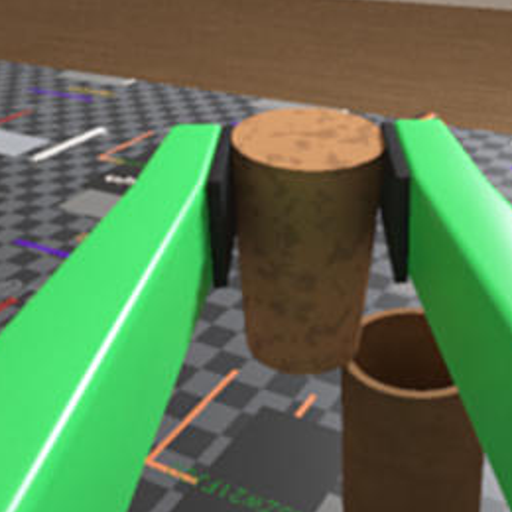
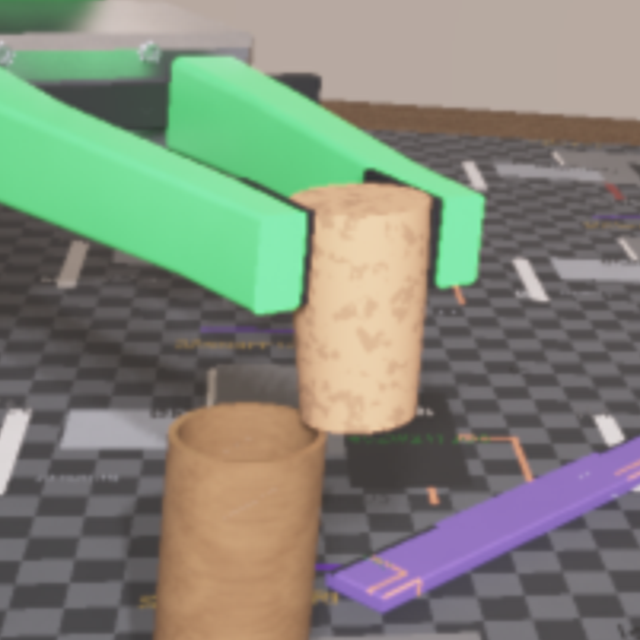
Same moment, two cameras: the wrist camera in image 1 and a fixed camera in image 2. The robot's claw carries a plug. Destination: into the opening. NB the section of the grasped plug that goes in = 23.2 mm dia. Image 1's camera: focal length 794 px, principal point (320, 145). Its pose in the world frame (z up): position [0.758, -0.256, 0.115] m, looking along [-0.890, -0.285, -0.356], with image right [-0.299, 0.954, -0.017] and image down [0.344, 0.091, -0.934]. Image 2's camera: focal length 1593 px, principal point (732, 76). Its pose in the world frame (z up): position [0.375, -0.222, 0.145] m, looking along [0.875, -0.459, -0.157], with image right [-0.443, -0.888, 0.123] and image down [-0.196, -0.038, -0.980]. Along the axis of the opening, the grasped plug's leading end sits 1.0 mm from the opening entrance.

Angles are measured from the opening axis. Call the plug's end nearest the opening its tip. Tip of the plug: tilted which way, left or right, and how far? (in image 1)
3° to the left
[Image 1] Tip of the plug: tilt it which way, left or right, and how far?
3° to the right
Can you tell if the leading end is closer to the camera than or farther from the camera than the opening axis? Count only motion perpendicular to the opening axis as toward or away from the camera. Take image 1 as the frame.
farther
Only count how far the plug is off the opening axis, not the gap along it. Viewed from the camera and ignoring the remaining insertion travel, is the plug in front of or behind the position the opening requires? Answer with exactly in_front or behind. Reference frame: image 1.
behind
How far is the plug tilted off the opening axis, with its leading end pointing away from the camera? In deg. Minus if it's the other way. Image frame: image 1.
3
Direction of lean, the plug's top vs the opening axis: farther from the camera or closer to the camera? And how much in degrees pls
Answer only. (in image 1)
closer, 3 degrees
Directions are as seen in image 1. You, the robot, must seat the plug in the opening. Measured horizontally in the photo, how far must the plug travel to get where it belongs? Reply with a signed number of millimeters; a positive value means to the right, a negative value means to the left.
+20 mm
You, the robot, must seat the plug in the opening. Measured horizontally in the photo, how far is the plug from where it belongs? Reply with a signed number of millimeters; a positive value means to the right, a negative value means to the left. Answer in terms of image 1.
-20 mm
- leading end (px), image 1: (302, 337)
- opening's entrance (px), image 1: (415, 348)
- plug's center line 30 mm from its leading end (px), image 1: (307, 189)
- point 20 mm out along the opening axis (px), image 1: (418, 248)
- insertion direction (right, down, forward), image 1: [0.02, 0.93, 0.36]
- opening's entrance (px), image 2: (248, 431)
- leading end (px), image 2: (358, 412)
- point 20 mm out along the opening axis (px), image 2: (257, 321)
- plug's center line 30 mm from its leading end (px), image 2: (359, 251)
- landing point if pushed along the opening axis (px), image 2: (358, 417)
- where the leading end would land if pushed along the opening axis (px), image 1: (302, 341)
